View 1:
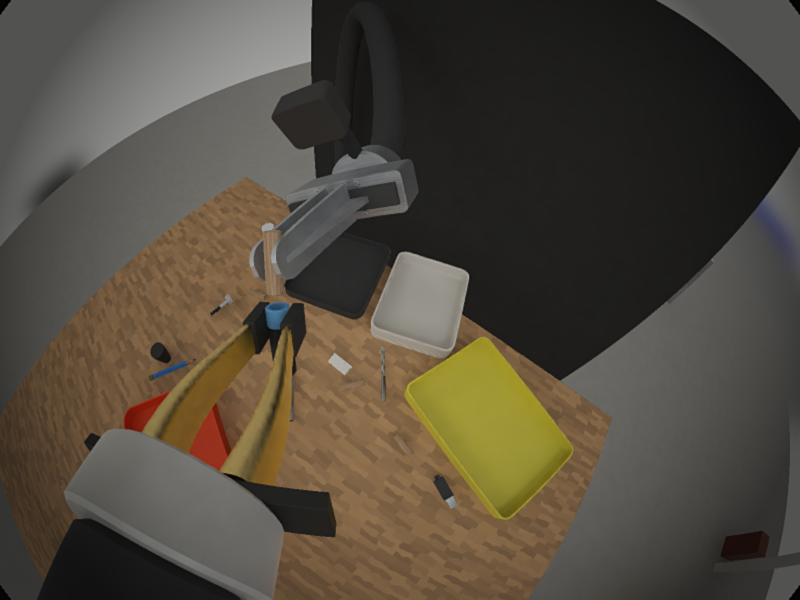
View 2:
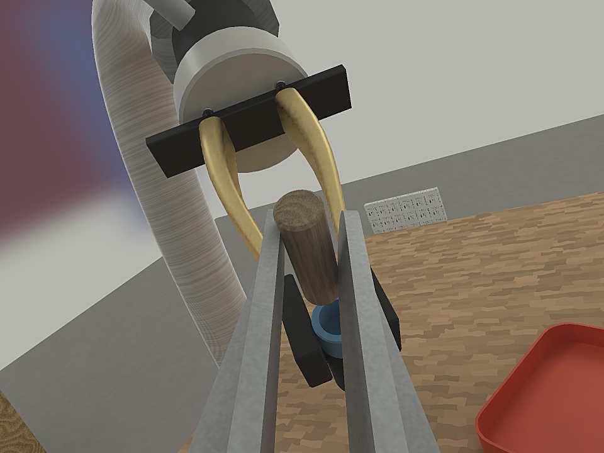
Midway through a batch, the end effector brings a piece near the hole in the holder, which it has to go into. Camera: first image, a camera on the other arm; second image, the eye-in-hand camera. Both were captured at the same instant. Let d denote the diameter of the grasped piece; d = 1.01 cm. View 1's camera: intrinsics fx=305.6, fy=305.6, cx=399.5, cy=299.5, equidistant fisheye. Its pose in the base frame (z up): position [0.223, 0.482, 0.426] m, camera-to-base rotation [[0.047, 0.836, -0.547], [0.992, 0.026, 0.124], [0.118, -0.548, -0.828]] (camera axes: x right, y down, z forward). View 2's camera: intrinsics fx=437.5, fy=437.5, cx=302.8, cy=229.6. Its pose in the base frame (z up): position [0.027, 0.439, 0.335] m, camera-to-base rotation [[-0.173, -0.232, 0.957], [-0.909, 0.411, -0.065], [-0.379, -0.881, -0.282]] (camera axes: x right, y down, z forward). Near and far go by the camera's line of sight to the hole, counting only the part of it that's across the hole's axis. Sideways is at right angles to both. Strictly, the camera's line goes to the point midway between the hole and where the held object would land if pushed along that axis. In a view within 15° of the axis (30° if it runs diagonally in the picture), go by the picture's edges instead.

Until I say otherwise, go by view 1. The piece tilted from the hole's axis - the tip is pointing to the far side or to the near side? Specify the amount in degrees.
Near side, 3 degrees

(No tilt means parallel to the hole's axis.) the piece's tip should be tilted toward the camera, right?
no

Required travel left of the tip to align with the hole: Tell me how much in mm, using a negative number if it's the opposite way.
-0.3

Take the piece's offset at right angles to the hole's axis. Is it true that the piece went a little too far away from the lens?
No

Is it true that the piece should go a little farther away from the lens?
Yes

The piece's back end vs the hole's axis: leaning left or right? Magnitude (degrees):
Right, 1 degree

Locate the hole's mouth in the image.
(277, 306)

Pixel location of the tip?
(275, 293)

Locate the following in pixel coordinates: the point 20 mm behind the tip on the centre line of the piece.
(273, 258)

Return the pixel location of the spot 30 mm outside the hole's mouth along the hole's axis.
(273, 255)

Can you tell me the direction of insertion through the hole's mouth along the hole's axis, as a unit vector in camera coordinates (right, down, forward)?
[-0.05, 0.93, 0.36]

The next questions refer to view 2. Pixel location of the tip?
(322, 288)

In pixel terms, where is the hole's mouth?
(337, 316)

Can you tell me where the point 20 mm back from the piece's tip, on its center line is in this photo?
(310, 247)

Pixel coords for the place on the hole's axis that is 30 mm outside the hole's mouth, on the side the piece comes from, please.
(319, 255)

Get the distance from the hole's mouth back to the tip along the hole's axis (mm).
9.4 mm

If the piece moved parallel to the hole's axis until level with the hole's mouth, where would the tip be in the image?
(327, 305)

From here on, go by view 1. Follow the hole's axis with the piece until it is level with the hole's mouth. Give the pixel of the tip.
(277, 309)
